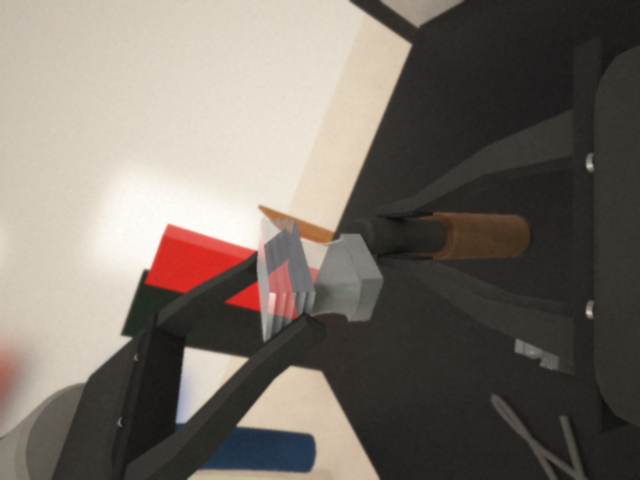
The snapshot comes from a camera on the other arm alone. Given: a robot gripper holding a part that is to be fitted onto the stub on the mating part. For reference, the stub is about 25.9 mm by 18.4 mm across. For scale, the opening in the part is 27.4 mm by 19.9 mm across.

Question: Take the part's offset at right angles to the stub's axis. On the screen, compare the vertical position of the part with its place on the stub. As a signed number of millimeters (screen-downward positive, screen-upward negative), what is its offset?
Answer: +19 mm
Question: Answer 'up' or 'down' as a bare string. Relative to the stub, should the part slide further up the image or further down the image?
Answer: up
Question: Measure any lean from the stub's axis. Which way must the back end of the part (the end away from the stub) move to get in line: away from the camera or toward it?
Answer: Toward it
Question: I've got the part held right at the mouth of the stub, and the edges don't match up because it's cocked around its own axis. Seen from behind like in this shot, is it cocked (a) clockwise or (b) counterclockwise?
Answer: a
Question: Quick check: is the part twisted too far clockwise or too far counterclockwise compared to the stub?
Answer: clockwise
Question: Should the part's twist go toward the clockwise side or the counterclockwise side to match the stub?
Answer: counterclockwise
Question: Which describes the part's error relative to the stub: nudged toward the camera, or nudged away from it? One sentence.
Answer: It's nudged toward the camera.
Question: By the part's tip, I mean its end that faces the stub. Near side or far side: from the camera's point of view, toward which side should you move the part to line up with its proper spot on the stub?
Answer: Far side
